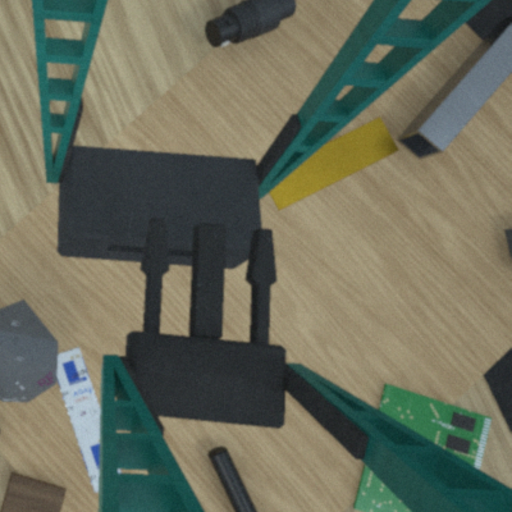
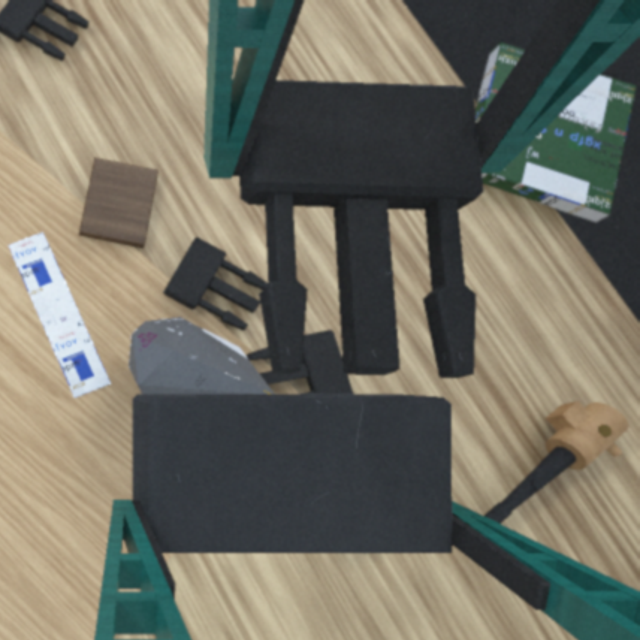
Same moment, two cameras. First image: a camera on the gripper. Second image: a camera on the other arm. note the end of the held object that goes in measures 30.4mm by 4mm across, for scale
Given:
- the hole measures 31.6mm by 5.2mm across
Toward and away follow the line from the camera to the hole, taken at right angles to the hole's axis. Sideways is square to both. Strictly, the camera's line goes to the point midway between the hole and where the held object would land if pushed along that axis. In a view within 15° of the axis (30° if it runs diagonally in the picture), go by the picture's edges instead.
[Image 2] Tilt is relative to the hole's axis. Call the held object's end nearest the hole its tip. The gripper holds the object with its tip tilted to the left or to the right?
The tip is tilted to the right.
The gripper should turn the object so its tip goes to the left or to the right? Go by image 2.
So the tip goes to the left.
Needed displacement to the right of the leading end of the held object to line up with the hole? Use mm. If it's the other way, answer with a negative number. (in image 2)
-13.6
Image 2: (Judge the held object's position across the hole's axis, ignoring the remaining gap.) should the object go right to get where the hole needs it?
no
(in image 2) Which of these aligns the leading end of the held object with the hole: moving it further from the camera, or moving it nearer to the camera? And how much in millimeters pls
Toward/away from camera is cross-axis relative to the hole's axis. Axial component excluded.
further, 30.5 mm
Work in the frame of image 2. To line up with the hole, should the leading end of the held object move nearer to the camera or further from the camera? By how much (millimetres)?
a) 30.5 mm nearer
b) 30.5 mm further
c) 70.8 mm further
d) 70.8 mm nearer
b
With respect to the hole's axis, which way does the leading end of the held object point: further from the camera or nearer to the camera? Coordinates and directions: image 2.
nearer
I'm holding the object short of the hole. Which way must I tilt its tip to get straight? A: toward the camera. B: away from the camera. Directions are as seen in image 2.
B
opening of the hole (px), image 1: (163, 251)
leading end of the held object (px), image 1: (209, 225)
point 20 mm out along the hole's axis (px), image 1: (165, 320)
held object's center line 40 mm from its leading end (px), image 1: (202, 401)
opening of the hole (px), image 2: (280, 395)
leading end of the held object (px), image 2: (371, 373)
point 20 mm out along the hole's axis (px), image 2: (279, 290)
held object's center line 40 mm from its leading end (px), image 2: (353, 115)
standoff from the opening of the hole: 4.5 mm
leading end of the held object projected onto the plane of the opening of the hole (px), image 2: (371, 404)
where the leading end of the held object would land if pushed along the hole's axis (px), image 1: (208, 207)
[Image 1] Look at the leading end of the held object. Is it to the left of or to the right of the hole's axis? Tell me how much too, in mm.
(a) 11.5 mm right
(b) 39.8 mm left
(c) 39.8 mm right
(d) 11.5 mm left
a
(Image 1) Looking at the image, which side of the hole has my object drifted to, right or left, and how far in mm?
Right, 11.5 mm
